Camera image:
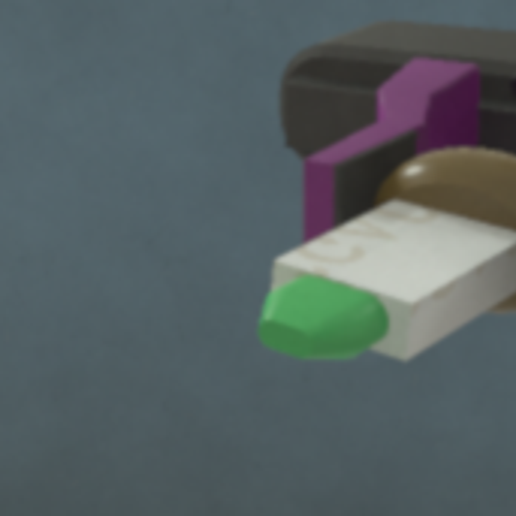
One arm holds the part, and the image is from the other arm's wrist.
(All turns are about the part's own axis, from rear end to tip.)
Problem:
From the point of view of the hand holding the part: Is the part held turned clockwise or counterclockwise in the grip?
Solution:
counterclockwise
